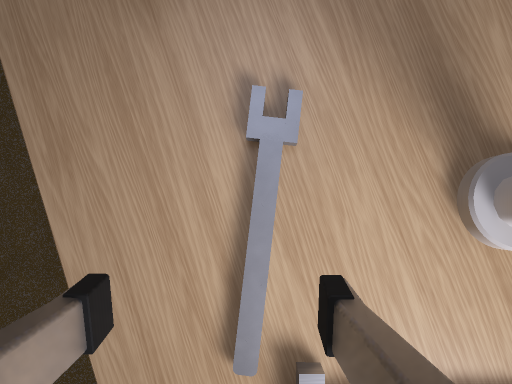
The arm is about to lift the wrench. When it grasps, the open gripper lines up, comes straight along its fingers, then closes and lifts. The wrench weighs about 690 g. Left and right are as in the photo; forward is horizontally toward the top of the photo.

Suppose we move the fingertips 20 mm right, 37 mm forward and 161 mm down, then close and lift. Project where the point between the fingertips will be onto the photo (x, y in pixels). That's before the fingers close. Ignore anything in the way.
(260, 215)

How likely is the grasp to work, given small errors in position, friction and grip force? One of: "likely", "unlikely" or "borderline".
borderline
